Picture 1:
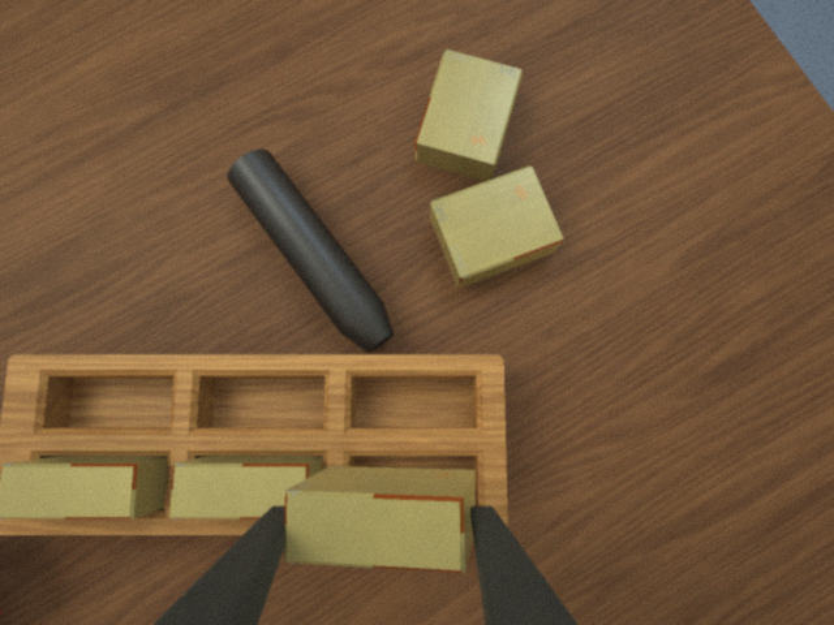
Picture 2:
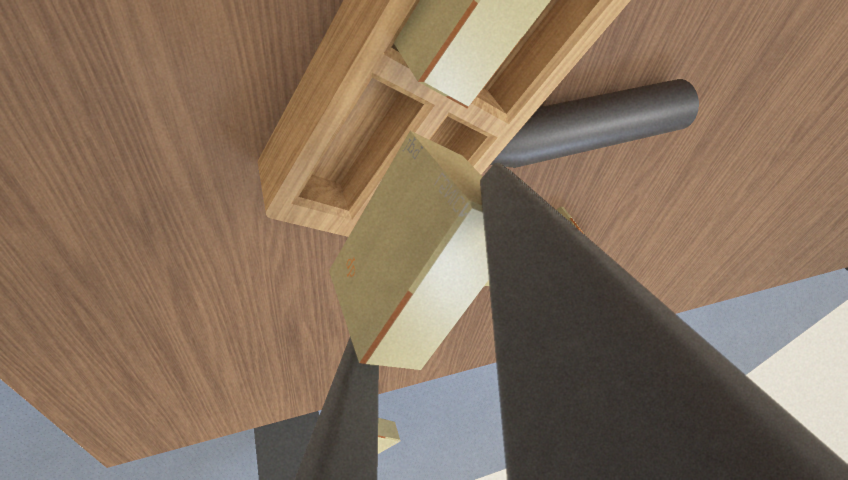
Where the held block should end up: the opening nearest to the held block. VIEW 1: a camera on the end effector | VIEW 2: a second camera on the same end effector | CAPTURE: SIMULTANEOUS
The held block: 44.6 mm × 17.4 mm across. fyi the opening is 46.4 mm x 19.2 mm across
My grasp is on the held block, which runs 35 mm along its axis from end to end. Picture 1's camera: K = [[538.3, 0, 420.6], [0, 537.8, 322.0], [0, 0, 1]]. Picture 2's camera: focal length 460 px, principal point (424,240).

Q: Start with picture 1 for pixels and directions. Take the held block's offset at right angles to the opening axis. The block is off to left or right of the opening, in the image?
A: Left
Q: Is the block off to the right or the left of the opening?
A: It's off to the left.
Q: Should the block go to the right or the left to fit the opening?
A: It should go to the right.
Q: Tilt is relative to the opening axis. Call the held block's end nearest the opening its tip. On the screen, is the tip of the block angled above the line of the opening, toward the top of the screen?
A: Yes
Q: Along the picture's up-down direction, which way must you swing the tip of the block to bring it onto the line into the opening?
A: Downward
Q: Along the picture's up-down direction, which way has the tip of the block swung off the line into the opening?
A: Upward
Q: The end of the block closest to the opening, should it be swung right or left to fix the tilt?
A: It should be swung left.
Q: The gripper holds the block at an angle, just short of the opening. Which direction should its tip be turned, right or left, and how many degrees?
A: Left, 10.0 degrees
